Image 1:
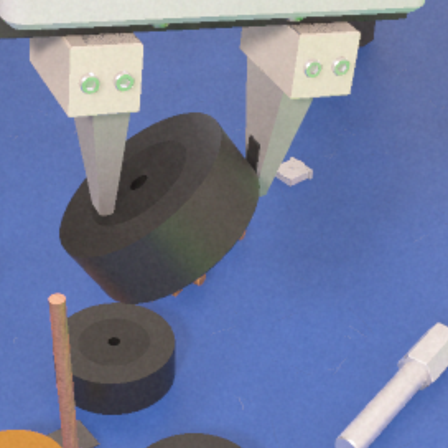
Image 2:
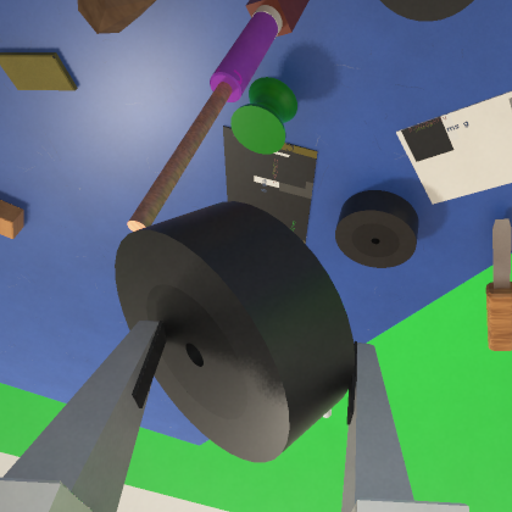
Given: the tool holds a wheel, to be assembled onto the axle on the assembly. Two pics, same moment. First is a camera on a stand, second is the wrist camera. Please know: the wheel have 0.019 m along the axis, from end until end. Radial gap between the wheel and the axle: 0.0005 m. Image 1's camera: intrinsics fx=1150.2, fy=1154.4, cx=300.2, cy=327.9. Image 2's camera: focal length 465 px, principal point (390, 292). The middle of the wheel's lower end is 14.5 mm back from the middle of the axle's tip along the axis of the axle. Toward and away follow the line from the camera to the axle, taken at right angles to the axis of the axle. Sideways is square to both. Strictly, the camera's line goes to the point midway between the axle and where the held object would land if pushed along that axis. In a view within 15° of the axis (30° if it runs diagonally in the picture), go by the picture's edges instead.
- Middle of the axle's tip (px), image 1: (56, 298)
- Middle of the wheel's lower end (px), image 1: (180, 231)
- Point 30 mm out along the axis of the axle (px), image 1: (48, 206)
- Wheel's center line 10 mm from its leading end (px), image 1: (158, 206)
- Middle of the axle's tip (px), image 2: (137, 227)
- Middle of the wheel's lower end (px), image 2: (267, 312)
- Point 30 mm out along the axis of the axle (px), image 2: (69, 334)
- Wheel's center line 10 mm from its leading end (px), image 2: (231, 333)
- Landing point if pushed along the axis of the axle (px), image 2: (283, 264)
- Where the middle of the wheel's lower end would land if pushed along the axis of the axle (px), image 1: (180, 273)
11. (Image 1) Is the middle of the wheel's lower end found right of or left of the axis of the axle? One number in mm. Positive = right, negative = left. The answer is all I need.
33.8
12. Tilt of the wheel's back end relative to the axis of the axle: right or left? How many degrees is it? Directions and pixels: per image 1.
35° left
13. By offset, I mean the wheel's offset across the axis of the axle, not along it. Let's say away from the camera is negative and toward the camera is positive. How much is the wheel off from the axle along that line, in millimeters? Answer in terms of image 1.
-8.6 mm
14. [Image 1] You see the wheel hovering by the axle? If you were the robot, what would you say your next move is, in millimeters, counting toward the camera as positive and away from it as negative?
+8.6 mm
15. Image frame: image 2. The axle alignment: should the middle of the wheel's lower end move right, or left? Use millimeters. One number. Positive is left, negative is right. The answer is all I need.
33.2
